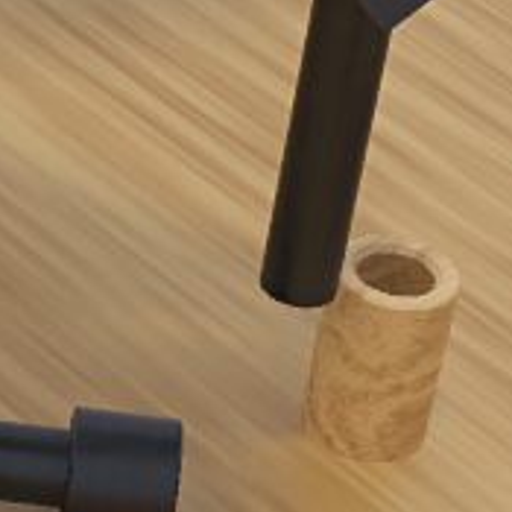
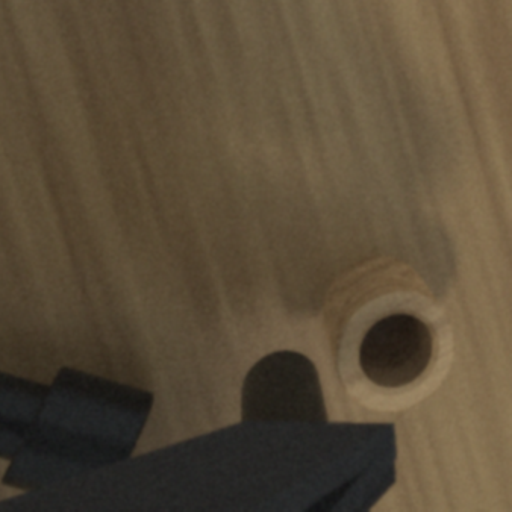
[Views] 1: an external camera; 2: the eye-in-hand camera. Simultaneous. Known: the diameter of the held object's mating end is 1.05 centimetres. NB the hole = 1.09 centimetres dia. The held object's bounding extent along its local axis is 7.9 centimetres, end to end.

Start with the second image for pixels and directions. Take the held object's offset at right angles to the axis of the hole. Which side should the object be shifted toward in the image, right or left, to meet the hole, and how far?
Right, 16.4 mm
